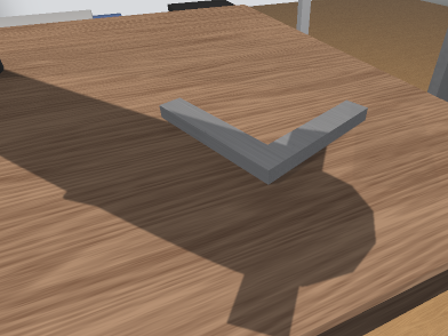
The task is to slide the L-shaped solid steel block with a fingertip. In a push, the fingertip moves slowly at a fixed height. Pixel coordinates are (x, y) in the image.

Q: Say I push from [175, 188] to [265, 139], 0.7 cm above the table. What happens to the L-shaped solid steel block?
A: It slides, and turns counterclockwise by about 15° (seen from above).
